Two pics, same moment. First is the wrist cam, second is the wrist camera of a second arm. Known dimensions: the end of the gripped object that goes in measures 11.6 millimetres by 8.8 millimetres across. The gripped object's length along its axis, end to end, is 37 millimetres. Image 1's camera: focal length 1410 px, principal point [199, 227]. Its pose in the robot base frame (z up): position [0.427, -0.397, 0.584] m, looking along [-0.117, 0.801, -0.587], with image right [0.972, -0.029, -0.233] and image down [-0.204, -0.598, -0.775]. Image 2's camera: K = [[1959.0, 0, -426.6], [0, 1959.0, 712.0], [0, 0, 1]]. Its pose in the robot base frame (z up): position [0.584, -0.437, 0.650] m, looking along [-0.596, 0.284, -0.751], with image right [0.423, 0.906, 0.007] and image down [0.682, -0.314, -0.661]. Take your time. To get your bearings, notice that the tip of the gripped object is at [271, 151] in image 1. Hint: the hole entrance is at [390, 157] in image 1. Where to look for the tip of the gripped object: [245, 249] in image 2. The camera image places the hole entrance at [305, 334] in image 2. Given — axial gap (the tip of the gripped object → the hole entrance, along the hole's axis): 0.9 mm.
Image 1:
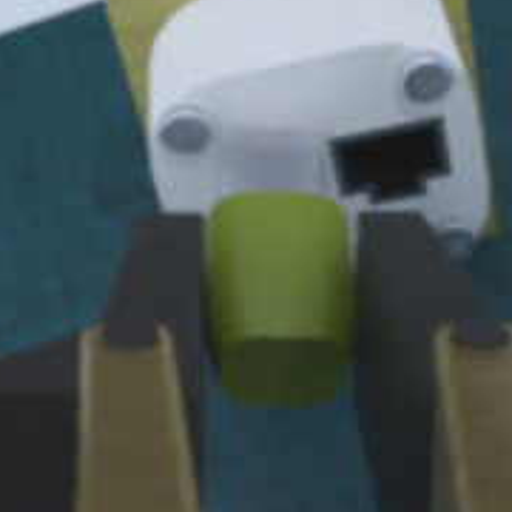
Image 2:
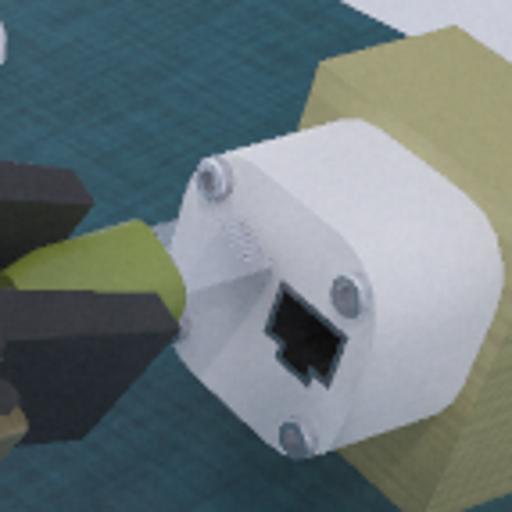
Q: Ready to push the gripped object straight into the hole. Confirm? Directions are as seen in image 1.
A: No. Tilt the gripped object's tail end 3° right and 3° closer to the camera, pivoting on its tip. Turn it 15° counterclockwise, as seen from its tail end. Shift the gripped object 14.1 mm right and 4.7 mm farther from the camera. Then push it straight in.
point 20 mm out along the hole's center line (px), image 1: [415, 258]
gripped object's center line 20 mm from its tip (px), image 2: [120, 288]
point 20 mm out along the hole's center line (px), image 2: [185, 373]
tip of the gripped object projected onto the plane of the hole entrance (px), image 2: [251, 247]
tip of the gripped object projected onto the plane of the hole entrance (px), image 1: [270, 147]
